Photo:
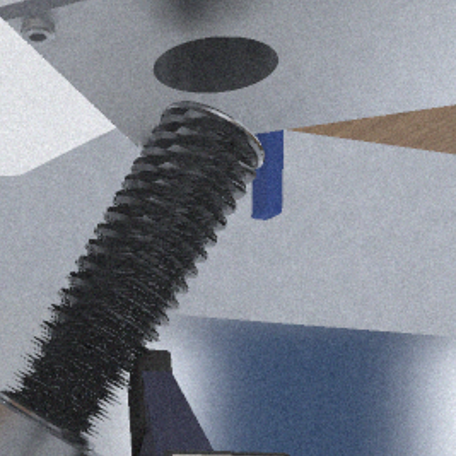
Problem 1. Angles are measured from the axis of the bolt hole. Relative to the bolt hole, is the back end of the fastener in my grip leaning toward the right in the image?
No
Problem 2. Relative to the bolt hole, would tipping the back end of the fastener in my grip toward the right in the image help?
Yes
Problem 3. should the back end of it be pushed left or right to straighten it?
right
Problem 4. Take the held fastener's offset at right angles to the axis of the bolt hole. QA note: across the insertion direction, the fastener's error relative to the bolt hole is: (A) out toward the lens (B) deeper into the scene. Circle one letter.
A
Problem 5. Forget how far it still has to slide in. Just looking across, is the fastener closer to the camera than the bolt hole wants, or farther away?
closer
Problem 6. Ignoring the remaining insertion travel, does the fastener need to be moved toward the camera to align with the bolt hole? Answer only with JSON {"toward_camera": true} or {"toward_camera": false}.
{"toward_camera": false}
